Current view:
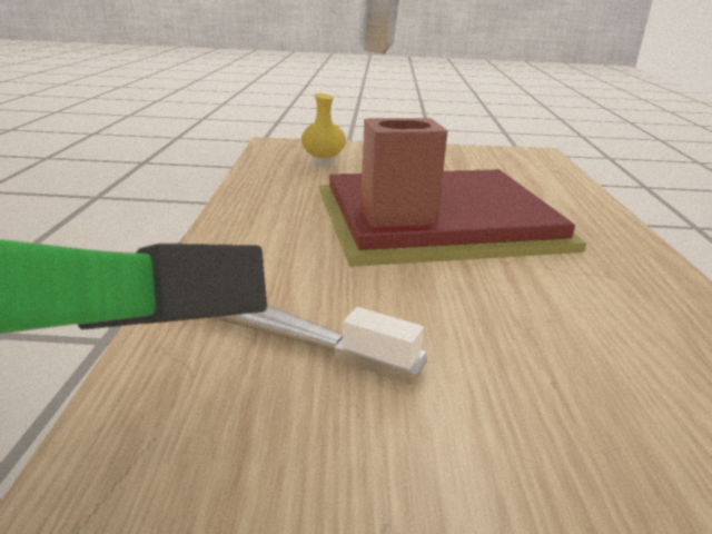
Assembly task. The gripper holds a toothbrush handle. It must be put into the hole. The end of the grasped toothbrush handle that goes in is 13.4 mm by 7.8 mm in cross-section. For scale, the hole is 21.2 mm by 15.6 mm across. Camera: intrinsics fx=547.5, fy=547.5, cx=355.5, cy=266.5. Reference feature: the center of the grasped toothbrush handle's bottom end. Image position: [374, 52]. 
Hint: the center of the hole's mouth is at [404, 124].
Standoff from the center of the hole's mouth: 26.6 mm
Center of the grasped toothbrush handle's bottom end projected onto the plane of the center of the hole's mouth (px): [371, 124]
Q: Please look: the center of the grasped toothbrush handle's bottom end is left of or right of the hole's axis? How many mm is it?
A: Left, 13.3 mm
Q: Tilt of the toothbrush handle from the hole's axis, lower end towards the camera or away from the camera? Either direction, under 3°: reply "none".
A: none
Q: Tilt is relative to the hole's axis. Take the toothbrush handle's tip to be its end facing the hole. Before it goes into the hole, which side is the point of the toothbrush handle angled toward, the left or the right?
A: It's angled toward the left.
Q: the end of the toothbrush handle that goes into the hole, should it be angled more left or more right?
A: right
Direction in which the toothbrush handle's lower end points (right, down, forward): [-0.12, 0.89, 0.44]
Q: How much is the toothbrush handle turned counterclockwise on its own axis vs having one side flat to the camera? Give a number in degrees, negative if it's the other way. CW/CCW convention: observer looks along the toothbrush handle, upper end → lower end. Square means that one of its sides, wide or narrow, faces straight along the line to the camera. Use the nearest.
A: +2
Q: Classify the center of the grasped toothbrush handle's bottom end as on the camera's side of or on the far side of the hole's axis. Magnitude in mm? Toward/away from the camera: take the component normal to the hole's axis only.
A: Camera's side, 2.3 mm
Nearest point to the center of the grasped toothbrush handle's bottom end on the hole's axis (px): [410, 53]
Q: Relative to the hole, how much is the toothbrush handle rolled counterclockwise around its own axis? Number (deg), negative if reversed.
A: -12
